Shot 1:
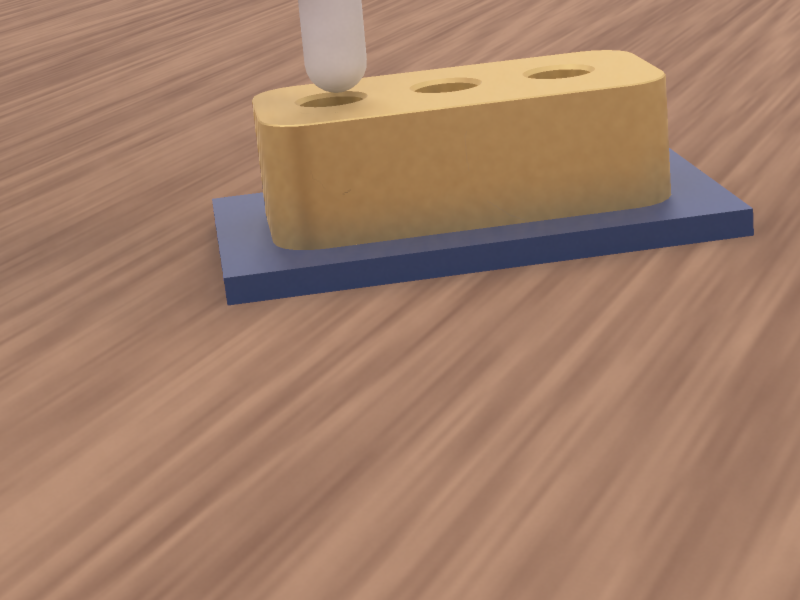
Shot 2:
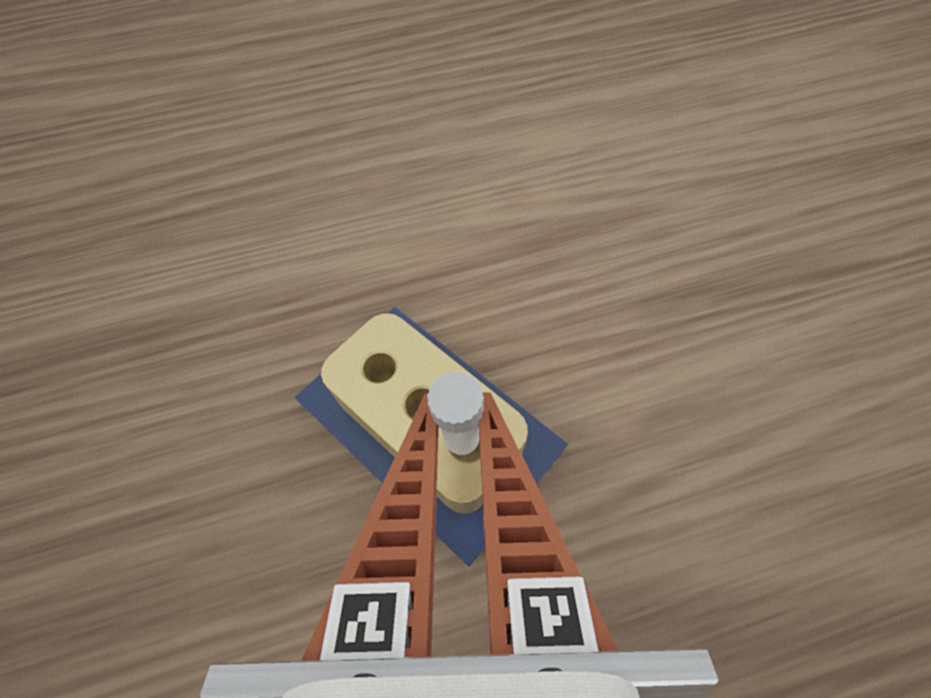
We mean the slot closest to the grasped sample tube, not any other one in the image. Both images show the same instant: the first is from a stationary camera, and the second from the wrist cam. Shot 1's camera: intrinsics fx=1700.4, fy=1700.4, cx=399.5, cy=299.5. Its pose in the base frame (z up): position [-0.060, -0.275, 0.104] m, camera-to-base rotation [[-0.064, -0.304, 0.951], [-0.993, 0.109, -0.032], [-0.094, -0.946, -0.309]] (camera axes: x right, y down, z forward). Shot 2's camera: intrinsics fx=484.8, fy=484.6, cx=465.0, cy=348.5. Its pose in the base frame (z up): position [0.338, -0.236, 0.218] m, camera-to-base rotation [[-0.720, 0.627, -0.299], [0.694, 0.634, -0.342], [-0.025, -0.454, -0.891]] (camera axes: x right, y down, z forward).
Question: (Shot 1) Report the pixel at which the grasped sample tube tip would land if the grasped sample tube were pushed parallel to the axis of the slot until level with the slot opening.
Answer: (339, 97)
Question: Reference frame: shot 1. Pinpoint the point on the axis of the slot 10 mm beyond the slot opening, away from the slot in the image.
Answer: (326, 53)
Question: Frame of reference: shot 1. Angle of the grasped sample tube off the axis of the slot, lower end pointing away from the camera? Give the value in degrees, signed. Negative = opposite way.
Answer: -1
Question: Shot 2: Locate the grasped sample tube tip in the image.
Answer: (462, 441)
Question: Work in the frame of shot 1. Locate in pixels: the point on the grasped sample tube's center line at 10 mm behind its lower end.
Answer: (334, 45)
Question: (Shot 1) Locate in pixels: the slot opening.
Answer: (331, 99)
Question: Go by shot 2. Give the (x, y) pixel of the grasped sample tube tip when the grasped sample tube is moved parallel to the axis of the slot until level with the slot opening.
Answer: (462, 442)
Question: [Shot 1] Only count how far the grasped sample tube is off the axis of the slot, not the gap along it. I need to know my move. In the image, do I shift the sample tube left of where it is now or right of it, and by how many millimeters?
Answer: Left of it, 2 mm
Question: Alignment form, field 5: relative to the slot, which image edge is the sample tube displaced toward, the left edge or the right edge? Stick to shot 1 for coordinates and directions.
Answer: Right edge
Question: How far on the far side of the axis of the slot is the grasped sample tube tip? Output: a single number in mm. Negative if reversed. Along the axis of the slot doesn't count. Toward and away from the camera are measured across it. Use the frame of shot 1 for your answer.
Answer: 1
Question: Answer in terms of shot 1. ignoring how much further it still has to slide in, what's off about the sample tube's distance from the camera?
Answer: it's too far
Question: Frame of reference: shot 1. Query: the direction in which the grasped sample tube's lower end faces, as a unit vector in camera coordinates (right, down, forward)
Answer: [0.09, 0.95, 0.30]
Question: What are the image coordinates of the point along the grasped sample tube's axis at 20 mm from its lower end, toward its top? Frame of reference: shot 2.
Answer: (459, 425)
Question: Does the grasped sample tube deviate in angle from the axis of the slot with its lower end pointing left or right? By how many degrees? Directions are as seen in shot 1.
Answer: 1 degree left
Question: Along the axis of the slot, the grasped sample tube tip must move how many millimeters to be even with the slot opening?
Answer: 1 mm
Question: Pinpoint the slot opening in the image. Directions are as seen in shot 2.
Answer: (468, 443)
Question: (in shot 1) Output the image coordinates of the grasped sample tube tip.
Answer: (338, 91)
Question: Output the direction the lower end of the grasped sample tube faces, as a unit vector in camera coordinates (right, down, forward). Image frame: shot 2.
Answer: [0.04, 0.45, 0.89]
